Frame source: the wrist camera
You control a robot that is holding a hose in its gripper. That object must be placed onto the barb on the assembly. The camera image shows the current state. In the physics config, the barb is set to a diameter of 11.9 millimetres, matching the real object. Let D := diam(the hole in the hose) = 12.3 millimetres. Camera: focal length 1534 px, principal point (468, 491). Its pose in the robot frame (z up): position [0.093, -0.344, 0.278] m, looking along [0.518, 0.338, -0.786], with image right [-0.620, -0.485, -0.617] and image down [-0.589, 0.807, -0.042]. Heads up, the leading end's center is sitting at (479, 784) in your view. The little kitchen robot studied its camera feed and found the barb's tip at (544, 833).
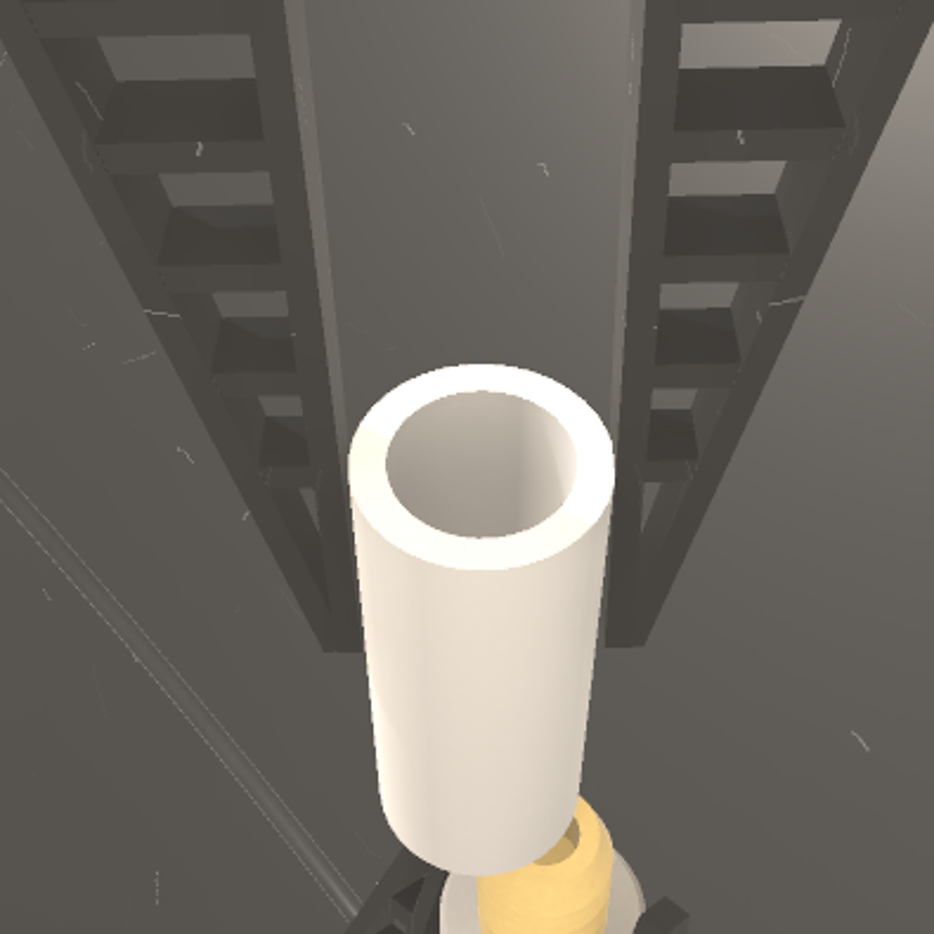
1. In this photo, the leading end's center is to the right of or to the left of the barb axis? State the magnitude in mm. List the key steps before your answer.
Leading end at (479, 784), barb at (544, 833)
Gap along the axis ≈ 0.4 mm
Pushed straight on, it lands at (479, 786)
Its miss has a component of 65.0 px to the left
Scale that way ≈ 11.74 px/mm
Offset = 65.0 / 11.74 = 5.5 mm
Final answer: 5.5 mm left
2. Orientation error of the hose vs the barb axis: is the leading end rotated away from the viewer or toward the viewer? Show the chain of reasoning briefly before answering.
If it were straight, the hose would be seen about 29° from end-on
It's seen about 28° from end-on
Its rear end leans 29 - 28 = 1° toward the viewer, so its leading end points away from the viewer
Final answer: away
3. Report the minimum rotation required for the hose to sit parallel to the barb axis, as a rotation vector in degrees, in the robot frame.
[0, 1, 2]
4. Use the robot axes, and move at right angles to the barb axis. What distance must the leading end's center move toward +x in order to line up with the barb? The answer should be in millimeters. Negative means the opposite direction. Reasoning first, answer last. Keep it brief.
Move to the right ≈ 5.5 mm, along [-0.63, -0.50, -0.60]
Move away from the viewer ≈ -4.4 mm, along [0.78, -0.40, -0.48]
x: 5.5 × -0.63 + -4.4 × 0.78 = -6.9 mm
Final answer: -6.9
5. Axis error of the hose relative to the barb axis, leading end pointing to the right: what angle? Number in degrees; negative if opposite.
-1
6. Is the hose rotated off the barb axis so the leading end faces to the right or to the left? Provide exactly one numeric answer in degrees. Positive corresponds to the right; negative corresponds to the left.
-1
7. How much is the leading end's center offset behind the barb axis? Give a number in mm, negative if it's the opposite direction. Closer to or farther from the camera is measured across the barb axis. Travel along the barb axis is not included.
4.4
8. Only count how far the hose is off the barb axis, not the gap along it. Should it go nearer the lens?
Yes
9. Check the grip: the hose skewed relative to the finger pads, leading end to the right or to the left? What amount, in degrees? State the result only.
1° left
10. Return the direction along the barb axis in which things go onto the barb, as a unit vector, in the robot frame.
[0.00, 0.77, -0.64]
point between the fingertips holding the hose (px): (483, 628)
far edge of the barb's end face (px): (543, 784)
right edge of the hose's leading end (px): (578, 785)
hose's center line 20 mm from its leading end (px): (480, 659)
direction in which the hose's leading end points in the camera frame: [0.00, 0.62, 0.78]
